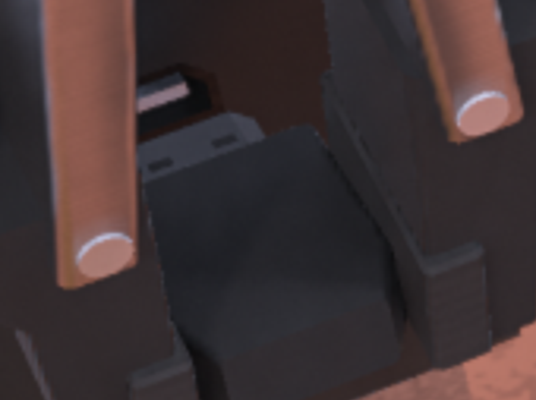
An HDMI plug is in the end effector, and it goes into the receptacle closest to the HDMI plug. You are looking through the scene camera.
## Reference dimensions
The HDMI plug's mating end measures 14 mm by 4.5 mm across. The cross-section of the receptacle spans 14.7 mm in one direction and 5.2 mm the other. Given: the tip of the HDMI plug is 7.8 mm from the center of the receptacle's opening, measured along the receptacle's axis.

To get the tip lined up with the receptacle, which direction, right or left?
Left

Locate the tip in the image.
(182, 147)

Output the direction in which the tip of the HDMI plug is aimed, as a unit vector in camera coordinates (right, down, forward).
[-0.45, -0.48, 0.75]

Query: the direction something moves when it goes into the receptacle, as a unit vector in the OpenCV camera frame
[-0.45, -0.48, 0.75]

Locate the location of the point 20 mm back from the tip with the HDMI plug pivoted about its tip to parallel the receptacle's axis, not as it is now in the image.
(253, 265)

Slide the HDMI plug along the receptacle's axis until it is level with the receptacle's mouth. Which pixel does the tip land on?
(156, 104)
